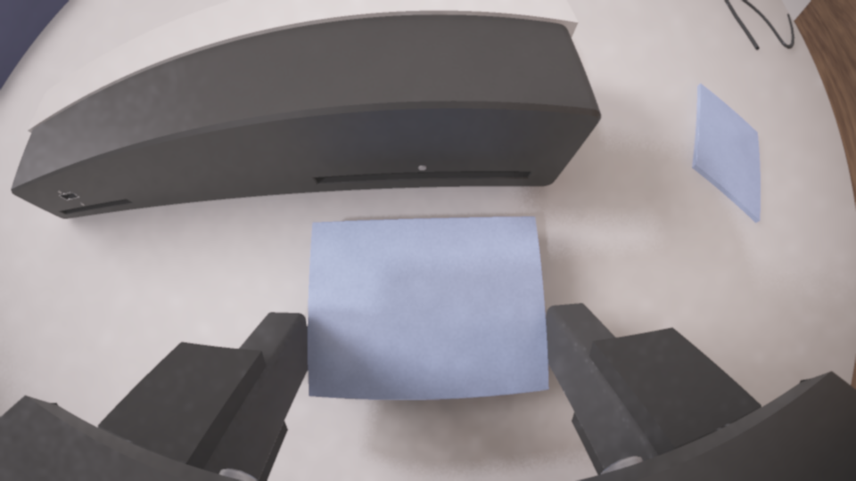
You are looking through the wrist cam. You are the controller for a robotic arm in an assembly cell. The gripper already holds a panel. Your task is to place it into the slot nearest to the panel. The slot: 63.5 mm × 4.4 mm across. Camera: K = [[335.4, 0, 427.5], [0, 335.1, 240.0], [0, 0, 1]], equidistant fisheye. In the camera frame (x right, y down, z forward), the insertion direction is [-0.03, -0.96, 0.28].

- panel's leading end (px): (423, 220)
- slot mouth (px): (422, 176)
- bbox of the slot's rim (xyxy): [313, 171, 531, 184]
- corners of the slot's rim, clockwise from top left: (313, 177), (531, 171), (527, 178), (317, 184)
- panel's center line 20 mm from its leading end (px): (425, 293)
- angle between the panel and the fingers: 58°
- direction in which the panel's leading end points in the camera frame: [-0.03, -0.96, 0.28]
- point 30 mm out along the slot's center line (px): (425, 280)
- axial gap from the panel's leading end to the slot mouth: 0.013 m
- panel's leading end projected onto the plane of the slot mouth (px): (422, 176)
